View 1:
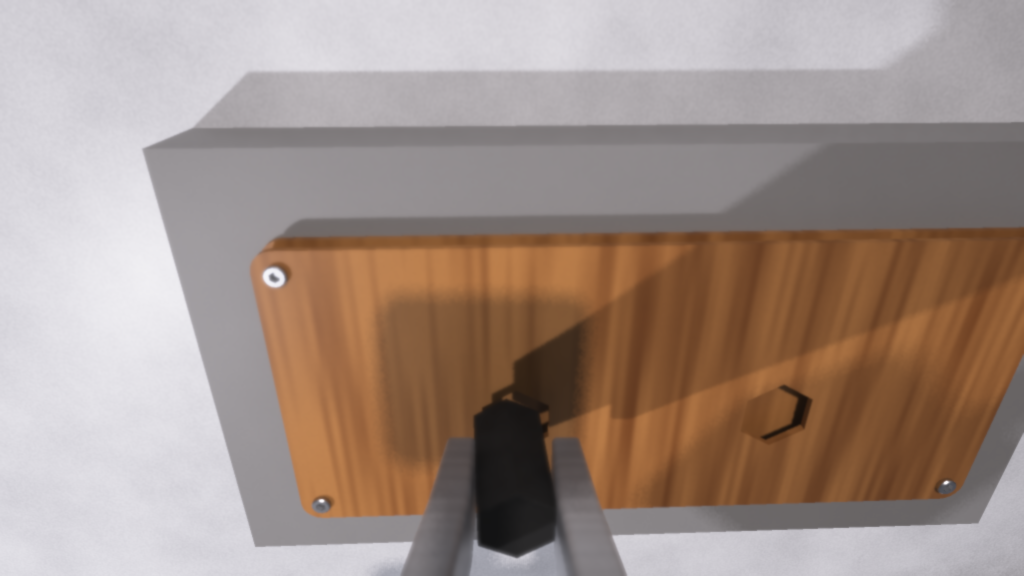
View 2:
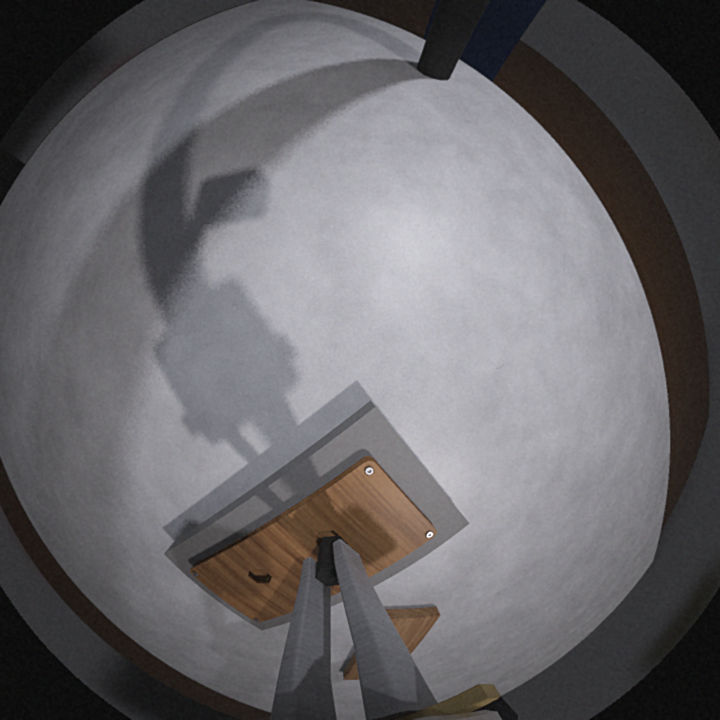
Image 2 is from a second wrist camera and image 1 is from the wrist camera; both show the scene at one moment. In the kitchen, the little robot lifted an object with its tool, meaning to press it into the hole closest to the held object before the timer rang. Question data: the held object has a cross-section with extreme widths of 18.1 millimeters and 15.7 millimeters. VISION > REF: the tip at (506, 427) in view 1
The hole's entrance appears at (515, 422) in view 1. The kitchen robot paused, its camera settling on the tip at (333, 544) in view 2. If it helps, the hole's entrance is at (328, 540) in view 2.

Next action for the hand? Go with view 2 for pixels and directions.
Swing the object's tail end 3° right, pivoting on its tip. Move the object 3.2 mm left. Then slide it straight in.
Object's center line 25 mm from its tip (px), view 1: (515, 510)
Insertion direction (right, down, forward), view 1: [-0.04, -0.44, 0.90]
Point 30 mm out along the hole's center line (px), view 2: (328, 572)
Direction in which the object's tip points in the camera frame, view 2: [-0.05, -0.03, 1.00]
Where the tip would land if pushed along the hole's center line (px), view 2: (333, 540)
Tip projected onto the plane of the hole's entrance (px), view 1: (505, 416)
